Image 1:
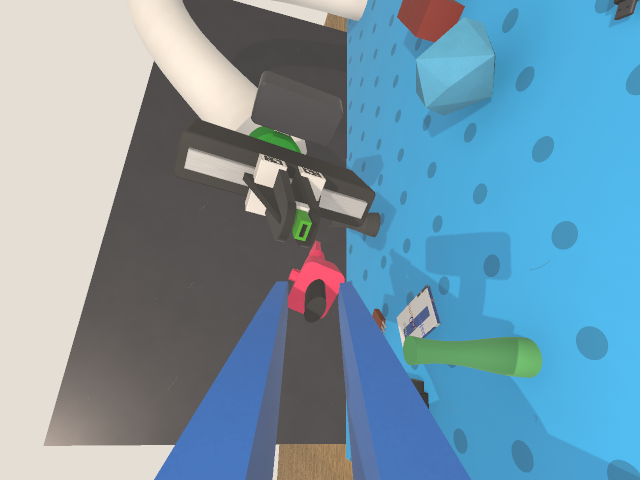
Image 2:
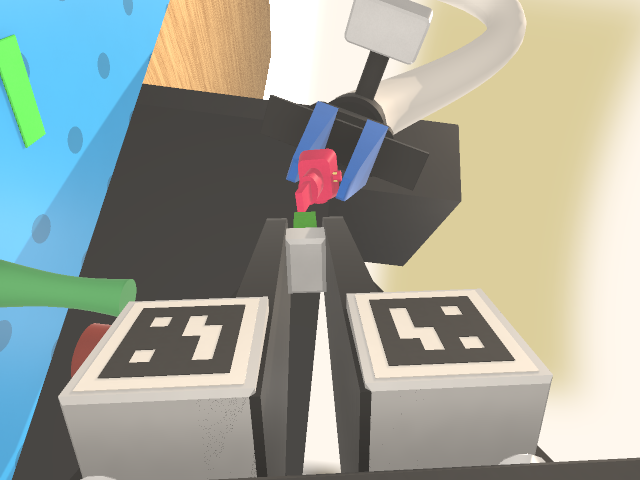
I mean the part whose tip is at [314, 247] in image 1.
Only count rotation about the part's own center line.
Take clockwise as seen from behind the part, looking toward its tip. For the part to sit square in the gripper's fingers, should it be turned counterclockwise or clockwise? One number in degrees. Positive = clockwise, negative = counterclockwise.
-25.0

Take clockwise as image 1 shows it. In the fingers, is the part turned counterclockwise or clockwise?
clockwise

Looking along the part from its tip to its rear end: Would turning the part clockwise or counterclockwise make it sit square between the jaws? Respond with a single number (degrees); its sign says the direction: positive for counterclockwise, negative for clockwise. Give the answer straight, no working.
-25.0

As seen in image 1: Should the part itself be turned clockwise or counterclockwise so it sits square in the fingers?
counterclockwise
